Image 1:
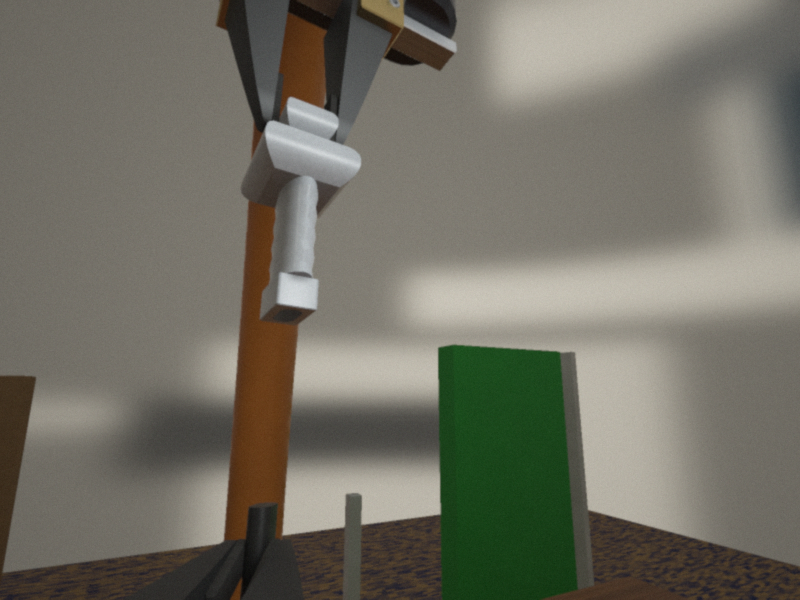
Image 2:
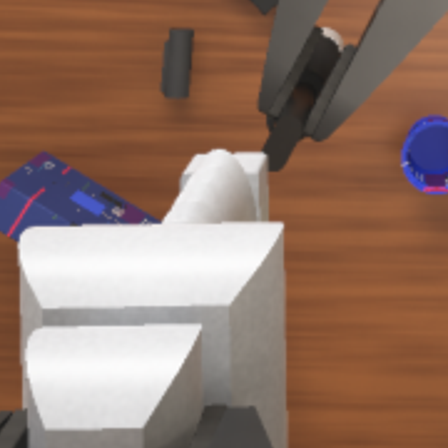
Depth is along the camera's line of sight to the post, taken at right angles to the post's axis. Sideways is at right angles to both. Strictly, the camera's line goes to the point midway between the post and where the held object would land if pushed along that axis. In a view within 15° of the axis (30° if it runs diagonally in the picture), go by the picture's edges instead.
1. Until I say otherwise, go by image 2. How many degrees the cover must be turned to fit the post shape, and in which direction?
29° clockwise
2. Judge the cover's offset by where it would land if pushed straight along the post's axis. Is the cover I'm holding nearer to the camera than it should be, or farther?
It's nearer than it should be.
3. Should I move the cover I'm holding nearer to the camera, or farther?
I should move it farther.
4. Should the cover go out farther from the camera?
Yes
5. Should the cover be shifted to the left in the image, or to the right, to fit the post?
It should be shifted to the right.
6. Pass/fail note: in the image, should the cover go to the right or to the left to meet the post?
To the right
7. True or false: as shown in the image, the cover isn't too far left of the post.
False
